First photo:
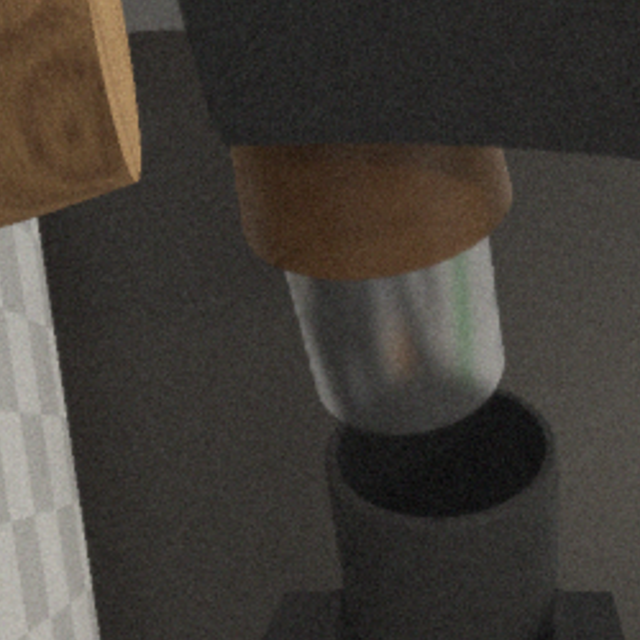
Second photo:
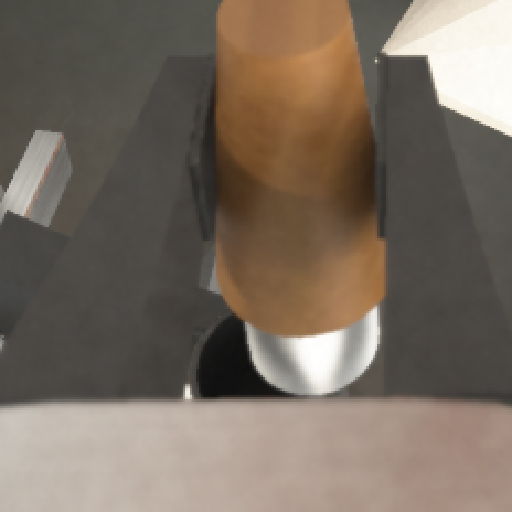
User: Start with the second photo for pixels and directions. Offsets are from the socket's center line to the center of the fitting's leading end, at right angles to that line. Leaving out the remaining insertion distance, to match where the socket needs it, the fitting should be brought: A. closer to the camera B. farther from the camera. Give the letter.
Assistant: A
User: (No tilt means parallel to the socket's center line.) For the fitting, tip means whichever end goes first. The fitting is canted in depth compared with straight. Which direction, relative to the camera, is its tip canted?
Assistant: Toward the camera
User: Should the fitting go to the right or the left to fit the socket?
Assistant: It should go to the left.
